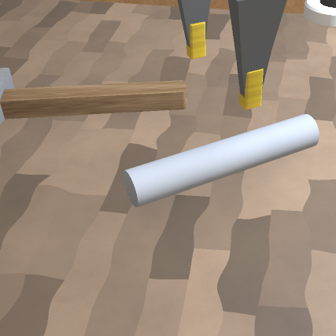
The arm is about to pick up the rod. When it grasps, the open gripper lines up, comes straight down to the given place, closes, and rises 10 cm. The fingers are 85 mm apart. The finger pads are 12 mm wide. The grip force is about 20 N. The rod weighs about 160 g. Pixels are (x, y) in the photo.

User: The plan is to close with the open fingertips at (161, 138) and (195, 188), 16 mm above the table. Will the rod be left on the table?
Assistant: No
